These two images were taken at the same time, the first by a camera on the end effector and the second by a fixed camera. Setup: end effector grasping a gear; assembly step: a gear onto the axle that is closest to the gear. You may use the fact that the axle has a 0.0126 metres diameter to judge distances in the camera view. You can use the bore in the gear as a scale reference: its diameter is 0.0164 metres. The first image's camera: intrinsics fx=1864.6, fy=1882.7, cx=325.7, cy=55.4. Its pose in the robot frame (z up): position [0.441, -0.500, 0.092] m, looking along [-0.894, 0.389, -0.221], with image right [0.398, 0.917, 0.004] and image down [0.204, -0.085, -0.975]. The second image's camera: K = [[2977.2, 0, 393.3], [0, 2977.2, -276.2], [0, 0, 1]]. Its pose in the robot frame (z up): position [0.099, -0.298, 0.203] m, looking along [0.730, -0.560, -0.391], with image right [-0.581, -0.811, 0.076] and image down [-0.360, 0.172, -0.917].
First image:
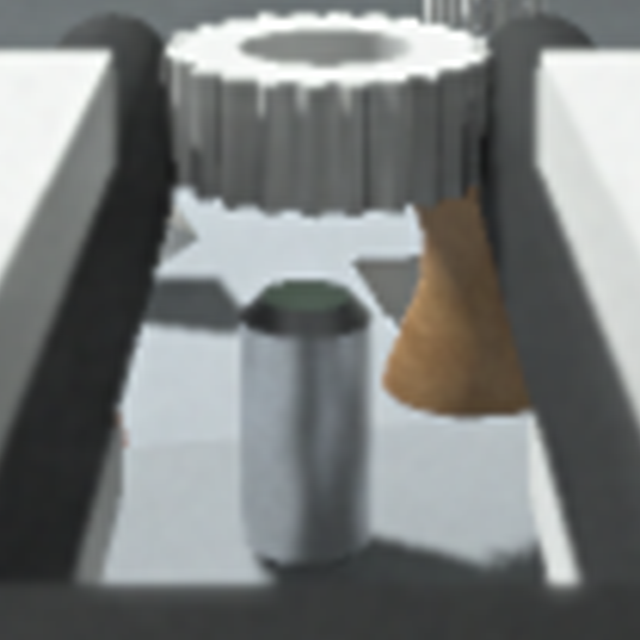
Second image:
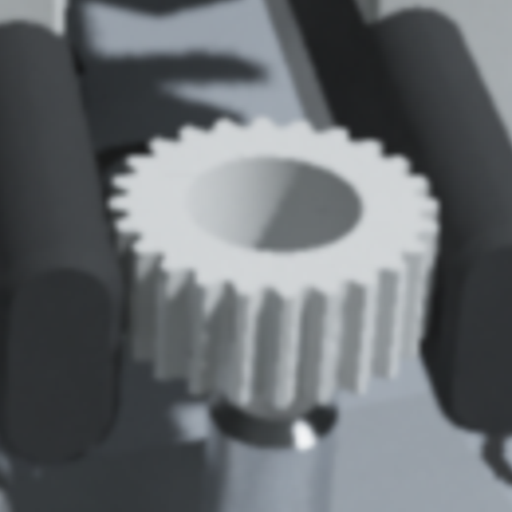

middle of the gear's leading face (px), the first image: (326, 169)
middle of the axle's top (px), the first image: (306, 294)
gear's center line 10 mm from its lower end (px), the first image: (326, 63)
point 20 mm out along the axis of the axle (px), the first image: (306, 83)
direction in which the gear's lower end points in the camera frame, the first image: [0.00, 0.98, 0.22]
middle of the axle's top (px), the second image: (274, 392)
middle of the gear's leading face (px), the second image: (266, 310)
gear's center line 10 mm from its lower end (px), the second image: (273, 218)
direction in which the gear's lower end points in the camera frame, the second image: [-0.08, 0.92, 0.39]
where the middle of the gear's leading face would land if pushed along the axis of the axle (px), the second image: (259, 409)
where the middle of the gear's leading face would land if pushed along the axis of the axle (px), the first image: (326, 284)
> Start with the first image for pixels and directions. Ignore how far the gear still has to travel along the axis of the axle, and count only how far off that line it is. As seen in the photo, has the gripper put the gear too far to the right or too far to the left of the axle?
It has put it too far to the right.
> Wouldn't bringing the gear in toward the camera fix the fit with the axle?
Yes
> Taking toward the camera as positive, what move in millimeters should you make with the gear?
2.6 mm
